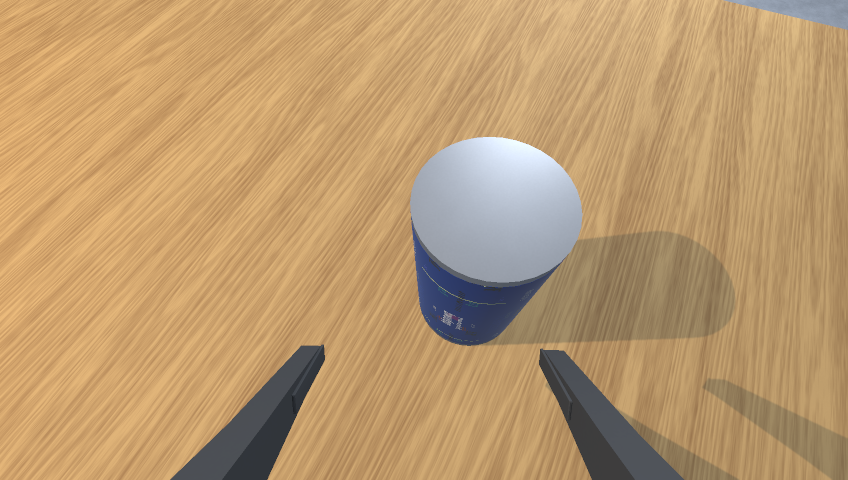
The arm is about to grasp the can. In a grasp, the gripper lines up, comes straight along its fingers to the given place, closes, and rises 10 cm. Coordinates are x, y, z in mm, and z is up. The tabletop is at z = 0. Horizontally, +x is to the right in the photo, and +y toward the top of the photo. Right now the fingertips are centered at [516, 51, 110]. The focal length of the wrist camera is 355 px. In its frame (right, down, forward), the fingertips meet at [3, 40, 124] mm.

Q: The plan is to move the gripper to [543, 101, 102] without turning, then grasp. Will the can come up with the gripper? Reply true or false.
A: true

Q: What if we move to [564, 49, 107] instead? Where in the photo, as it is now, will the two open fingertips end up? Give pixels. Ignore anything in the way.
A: [461, 358] and [674, 362]

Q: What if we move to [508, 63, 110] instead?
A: [308, 318] and [513, 322]

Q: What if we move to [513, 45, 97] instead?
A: [324, 373] and [523, 377]

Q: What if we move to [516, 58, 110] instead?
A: [326, 333] and [536, 337]
